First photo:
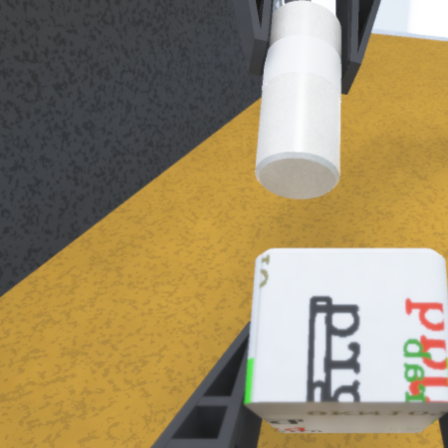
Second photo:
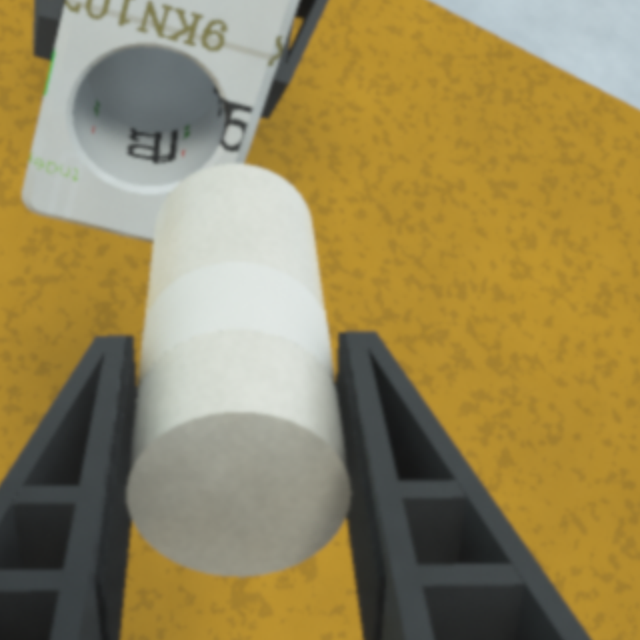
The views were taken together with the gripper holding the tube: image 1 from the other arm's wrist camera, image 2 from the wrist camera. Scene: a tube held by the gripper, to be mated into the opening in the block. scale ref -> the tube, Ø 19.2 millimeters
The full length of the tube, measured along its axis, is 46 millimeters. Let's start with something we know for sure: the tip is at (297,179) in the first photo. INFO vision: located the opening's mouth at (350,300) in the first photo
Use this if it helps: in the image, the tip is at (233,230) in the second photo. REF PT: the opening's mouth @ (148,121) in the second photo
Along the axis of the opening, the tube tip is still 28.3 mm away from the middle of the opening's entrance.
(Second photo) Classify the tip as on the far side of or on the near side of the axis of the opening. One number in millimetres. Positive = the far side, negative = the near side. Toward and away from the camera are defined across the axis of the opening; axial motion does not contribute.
1

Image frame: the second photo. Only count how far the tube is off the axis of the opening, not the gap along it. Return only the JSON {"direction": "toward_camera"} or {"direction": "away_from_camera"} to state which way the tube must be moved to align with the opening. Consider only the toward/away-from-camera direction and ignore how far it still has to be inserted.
{"direction": "toward_camera"}

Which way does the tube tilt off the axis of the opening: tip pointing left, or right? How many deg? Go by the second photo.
0.2° right

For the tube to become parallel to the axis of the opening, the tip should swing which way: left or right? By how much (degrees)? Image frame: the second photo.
0.2° left

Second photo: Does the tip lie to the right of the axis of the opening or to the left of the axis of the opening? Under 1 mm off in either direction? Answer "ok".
Right

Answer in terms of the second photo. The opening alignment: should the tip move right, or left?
Left

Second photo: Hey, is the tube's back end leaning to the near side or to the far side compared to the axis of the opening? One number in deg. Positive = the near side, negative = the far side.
-0.6

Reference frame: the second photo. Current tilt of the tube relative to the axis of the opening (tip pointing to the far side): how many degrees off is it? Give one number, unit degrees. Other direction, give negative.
-0.6
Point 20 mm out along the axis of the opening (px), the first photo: (350,215)
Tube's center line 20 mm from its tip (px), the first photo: (301,109)
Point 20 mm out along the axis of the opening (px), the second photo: (139,184)
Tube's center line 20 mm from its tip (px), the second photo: (235,324)
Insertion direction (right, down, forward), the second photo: [0.00, -0.49, 0.87]
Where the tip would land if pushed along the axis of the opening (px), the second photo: (231,133)
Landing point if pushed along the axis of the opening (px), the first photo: (291,298)
